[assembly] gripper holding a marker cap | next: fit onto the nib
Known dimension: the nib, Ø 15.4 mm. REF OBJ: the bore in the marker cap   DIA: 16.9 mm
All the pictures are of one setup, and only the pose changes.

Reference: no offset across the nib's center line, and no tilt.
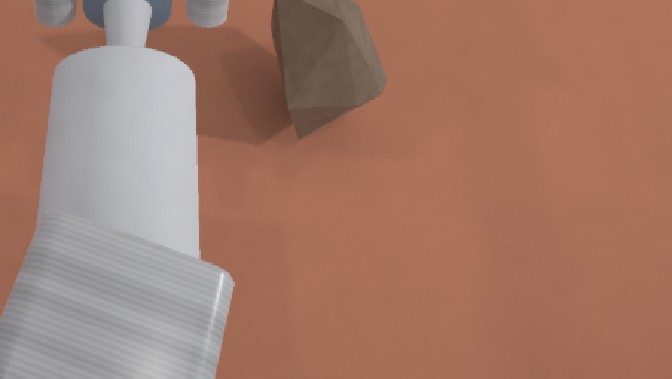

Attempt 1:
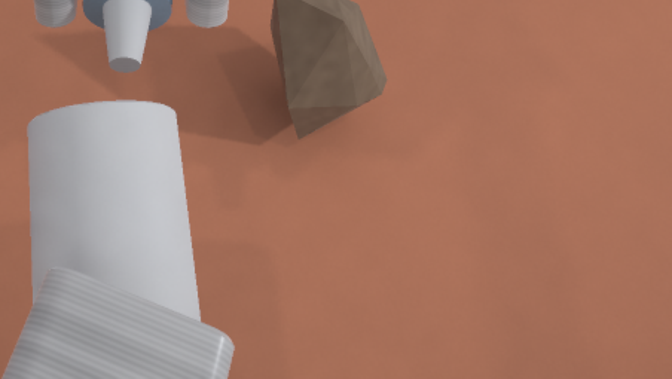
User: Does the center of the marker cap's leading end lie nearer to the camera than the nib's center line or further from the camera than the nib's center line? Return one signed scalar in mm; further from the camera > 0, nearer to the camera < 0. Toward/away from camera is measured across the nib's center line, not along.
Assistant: -0.4

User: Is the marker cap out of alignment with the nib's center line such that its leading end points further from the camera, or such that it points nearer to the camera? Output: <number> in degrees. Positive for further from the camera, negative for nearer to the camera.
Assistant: -11.3
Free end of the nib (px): (124, 65)

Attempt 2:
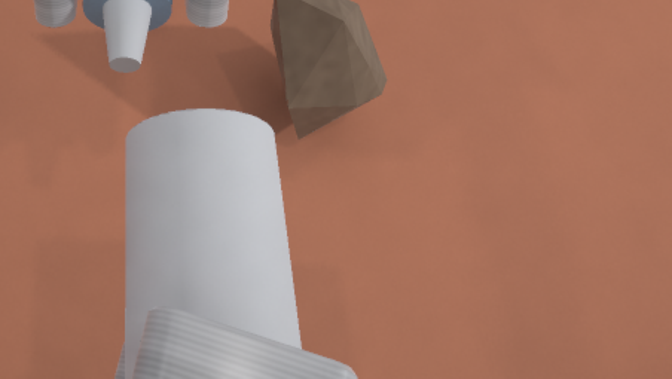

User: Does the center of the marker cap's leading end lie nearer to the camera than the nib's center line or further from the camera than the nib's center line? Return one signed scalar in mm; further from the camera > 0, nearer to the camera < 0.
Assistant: 1.6

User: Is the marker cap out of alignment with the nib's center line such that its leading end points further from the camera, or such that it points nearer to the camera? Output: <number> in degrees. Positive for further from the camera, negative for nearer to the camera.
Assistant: -1.4
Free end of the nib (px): (124, 65)
